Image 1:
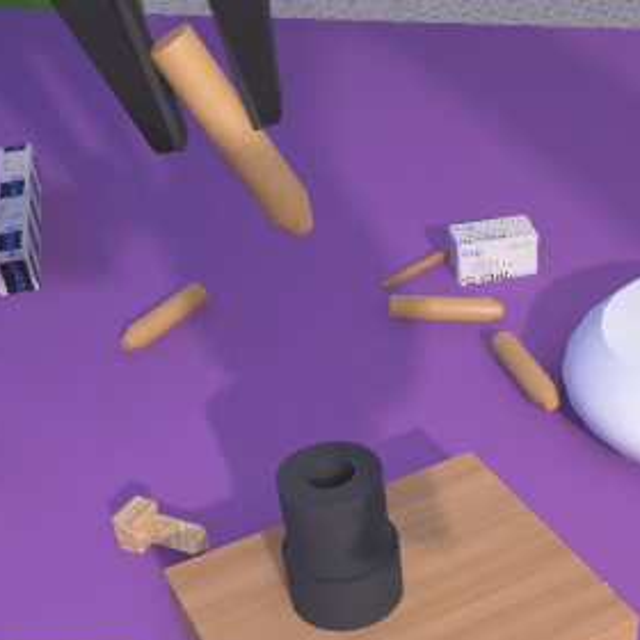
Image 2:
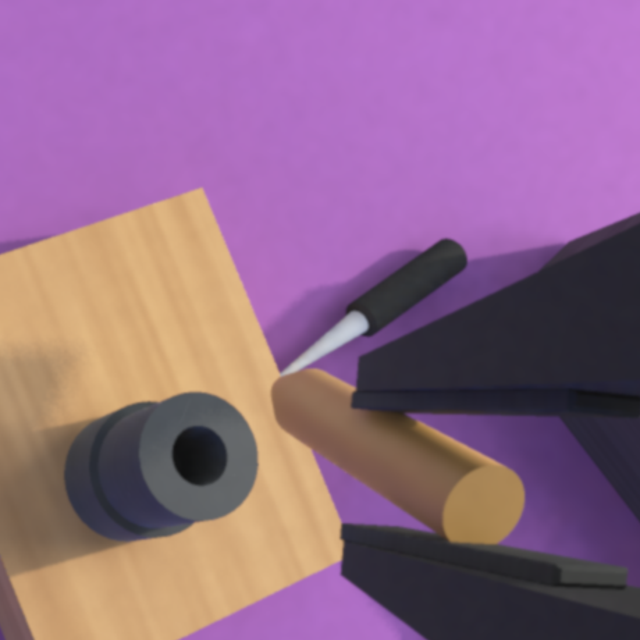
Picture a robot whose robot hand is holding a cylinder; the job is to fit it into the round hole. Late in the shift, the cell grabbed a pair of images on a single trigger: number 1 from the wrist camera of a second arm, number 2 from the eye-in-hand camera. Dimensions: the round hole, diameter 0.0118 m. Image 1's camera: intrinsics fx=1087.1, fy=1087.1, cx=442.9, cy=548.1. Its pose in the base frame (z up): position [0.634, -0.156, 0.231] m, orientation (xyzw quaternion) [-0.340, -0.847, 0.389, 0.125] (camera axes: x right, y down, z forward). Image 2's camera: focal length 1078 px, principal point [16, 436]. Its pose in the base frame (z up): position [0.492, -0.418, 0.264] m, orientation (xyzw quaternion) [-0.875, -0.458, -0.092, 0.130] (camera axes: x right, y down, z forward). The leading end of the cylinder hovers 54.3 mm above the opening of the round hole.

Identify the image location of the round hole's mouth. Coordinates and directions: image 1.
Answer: [329, 473]
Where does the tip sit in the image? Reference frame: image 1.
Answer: [304, 229]
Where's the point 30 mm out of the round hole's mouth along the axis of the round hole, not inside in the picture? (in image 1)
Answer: [312, 362]
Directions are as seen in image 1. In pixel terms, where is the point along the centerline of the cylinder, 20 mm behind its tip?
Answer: [246, 148]
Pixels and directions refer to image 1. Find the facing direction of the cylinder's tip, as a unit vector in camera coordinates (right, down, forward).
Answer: [0.50, 0.62, 0.61]
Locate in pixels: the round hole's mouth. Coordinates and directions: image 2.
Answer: [199, 455]
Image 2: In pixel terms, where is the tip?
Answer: [286, 390]
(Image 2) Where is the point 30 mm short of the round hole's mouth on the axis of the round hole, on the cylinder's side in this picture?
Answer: [279, 432]
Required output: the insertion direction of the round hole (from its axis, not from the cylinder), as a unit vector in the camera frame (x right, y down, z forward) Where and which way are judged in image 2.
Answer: [-0.28, 0.14, 0.95]
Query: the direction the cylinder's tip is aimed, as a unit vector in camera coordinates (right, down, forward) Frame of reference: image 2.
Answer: [-0.24, -0.32, 0.92]
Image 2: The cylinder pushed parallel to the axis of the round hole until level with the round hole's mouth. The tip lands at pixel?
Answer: [137, 443]
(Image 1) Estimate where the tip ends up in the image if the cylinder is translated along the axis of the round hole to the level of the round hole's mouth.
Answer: [335, 439]
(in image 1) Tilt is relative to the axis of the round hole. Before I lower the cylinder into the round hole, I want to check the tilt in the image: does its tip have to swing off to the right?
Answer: No
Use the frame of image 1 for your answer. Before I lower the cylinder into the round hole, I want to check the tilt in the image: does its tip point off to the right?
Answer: Yes
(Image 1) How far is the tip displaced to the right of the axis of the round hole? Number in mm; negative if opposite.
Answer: 2.5
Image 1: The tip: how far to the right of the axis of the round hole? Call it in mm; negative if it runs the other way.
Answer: 2.5
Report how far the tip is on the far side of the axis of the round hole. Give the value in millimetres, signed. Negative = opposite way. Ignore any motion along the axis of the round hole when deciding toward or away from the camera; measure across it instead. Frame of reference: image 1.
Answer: 12.8
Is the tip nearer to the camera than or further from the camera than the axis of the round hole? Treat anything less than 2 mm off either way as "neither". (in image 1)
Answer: Further
